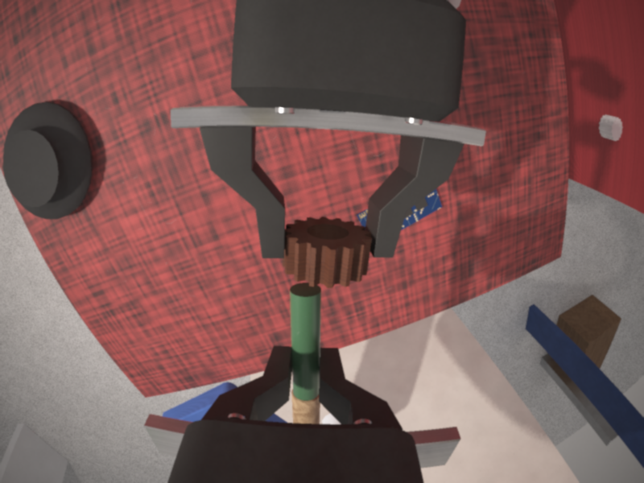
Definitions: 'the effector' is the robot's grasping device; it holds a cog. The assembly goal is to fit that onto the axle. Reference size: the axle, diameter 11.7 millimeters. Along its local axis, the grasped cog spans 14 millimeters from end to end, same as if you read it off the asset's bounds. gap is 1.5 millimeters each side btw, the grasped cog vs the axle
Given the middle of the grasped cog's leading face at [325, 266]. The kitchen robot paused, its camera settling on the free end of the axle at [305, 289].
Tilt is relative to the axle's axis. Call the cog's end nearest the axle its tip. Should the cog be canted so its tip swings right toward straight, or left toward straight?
Right
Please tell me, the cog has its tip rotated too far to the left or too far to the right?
Too far to the left.
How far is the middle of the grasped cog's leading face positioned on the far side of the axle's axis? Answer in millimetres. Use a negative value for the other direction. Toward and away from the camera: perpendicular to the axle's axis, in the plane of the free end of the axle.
1.7
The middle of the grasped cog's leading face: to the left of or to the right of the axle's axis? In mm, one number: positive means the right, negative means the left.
7.0
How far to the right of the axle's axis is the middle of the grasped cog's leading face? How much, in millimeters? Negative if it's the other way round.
7.0
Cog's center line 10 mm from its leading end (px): [327, 241]
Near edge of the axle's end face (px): [305, 296]
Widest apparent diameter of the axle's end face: 31 px
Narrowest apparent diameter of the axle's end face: 14 px
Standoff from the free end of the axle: 8.8 mm
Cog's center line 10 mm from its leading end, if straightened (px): [325, 240]
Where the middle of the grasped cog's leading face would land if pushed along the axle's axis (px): [324, 287]
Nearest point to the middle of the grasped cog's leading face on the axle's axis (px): [305, 267]
